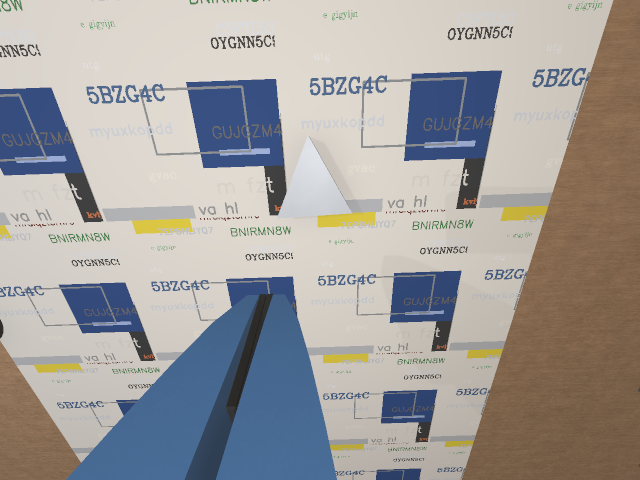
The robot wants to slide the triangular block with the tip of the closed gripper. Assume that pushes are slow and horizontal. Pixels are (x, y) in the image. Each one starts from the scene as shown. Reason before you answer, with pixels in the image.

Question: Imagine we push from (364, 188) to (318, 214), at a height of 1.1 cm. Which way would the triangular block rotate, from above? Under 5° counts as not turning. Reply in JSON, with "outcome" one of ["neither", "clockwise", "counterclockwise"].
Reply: Center of mass: (312, 187)
Looking along the push, its line passes 3.1 cm left of the center of mass.
Pushing on the left turns it clockwise.
Answer: {"outcome": "clockwise"}

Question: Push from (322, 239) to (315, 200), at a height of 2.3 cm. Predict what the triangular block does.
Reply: Center of mass: (312, 187)
Looking along the push, its line passes 0.1 cm right of the center of mass.
That leaves almost no lever to turn it.
Answer: It slides along with almost no turn.

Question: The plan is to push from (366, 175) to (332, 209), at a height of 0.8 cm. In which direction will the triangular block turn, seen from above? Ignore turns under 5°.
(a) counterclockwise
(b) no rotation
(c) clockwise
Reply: Center of mass: (312, 187)
Looking along the push, its line passes 3.4 cm left of the center of mass.
Pushing on the left turns it clockwise.
Answer: c
